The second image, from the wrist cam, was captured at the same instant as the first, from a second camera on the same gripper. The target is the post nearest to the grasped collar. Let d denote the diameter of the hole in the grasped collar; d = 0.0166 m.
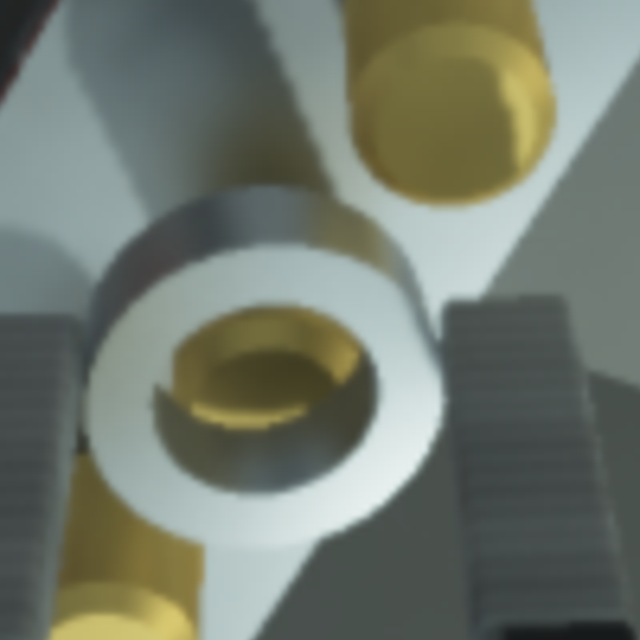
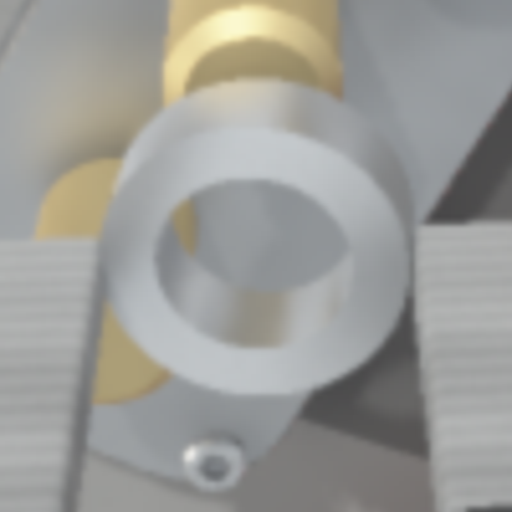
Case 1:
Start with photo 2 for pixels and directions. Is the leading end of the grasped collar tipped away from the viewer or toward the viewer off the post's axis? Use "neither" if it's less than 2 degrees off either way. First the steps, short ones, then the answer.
Leading end at (265, 210)
10 mm back along its center line: (252, 273)
If it were straight, that would be at (264, 274)
The difference has a component of 0.5 px toward the viewer
At about 10.33 px/mm, that's 0.5 / 10.33 = 0.0 mm
Its rear end leans asin(0.0 / 10) = 0° that way
Answer: neither
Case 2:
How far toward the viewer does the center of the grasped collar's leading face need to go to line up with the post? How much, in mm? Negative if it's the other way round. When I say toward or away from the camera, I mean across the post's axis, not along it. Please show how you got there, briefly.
Photo 2: leading end at (265, 210), post at (253, 98)
Photo 1: leading end at (255, 334), post at (270, 414)
Let g be the gap along the axis, d the offset away from photo 2's camera, and s the offset to the right in photo 2
s ≈ 1.2 mm
In photo 2 it looks 9.6 mm out along the axis: 0.47 g + 0.88 d - 0.01 s = 9.6
In photo 1 it looks -5.9 mm out along the axis: 0.57 g - 0.82 d - 0.01 s = -5.9
Solving: g = 3.0 mm, d = 9.3 mm
Answer: 9.3
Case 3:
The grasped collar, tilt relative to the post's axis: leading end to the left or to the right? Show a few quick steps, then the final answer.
Leading end at (265, 210)
10 mm back along its center line: (252, 273)
If it were straight, that would be at (264, 274)
The difference has a component of 12.6 px to the left
At about 12.17 px/mm, that's 12.6 / 12.17 = 1.0 mm
Its rear end leans asin(1.0 / 10) = 6° that way, so its leading end points to the right
Answer: right
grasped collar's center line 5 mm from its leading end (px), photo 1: (262, 371)
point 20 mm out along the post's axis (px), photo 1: (268, 579)
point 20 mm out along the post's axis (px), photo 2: (250, 221)
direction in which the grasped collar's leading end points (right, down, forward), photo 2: [0.03, -0.38, 0.93]
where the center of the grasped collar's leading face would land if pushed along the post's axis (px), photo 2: (265, 192)
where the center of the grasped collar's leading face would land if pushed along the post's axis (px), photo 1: (256, 312)
